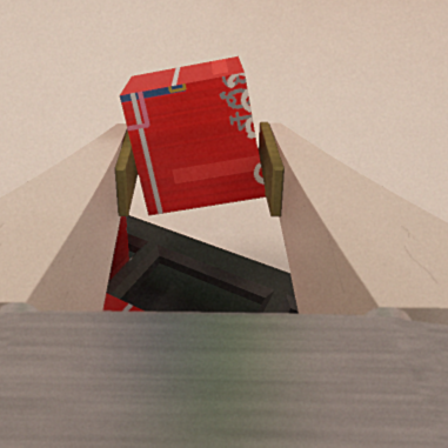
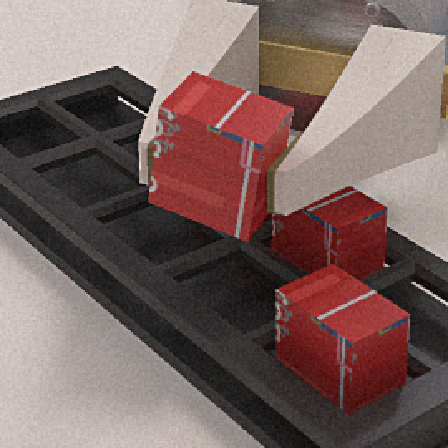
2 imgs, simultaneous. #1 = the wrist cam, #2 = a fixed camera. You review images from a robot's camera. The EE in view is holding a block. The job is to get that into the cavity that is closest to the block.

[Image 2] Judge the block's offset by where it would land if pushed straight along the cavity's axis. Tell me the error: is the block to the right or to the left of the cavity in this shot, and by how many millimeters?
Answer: To the left, 8.0 millimeters
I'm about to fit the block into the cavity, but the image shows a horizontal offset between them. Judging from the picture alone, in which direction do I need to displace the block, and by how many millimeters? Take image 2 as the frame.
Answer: Right, 8.0 mm.
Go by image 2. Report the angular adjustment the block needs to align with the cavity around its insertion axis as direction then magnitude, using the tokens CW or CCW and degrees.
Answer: CW 28
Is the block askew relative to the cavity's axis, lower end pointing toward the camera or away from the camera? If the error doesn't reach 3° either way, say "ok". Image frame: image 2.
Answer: Away
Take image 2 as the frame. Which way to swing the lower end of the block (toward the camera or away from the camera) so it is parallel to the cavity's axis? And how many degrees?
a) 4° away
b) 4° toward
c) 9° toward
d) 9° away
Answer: c
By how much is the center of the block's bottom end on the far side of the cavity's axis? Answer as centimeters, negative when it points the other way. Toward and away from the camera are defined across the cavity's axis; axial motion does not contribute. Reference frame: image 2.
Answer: -0.50
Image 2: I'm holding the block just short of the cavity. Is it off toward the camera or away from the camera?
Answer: It's off toward the camera.
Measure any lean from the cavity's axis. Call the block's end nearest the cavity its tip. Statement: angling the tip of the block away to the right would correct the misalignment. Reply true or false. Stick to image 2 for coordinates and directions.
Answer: true
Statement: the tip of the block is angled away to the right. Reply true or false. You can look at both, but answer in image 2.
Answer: false
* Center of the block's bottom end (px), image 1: (206, 188)
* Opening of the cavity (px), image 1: (188, 298)
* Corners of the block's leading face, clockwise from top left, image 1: (155, 180), (257, 163), (266, 197), (148, 216)
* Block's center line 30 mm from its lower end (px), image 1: (184, 81)
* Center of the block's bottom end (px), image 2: (213, 201)
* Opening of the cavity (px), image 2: (242, 283)
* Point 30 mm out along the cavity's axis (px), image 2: (242, 192)
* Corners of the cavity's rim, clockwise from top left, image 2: (171, 271), (240, 243), (315, 295), (245, 328)
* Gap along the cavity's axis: 2.99 cm
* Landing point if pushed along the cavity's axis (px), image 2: (214, 293)
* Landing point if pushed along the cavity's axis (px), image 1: (206, 277)
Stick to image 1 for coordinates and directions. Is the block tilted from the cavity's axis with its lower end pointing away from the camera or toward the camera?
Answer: Toward
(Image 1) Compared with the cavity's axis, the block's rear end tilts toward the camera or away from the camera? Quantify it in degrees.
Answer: Away, 6°
